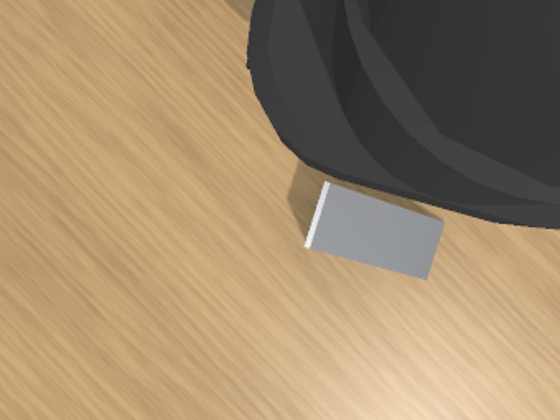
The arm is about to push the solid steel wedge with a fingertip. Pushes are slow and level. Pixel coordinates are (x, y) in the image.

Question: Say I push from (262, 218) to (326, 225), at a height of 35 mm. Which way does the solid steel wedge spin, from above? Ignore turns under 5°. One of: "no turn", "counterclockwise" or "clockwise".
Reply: no turn
